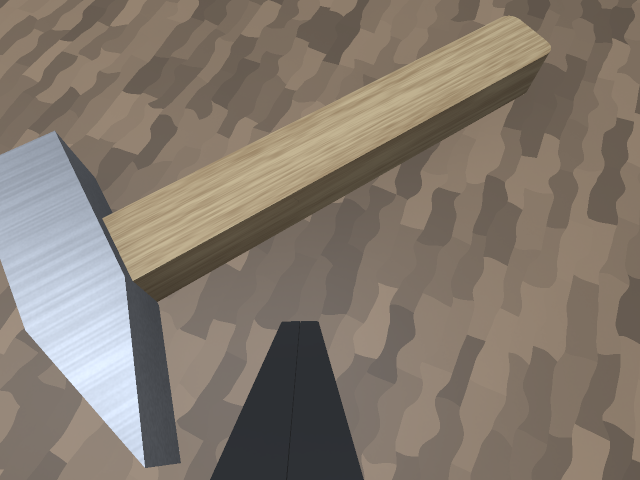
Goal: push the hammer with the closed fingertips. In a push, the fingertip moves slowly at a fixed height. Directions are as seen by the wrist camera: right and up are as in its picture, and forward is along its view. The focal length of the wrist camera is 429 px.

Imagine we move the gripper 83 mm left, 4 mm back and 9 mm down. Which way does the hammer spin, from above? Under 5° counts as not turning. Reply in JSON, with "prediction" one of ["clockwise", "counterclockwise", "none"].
{"prediction": "clockwise"}

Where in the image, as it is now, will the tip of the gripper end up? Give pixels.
[37, 363]

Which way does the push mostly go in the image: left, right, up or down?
left

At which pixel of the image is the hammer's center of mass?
[110, 256]
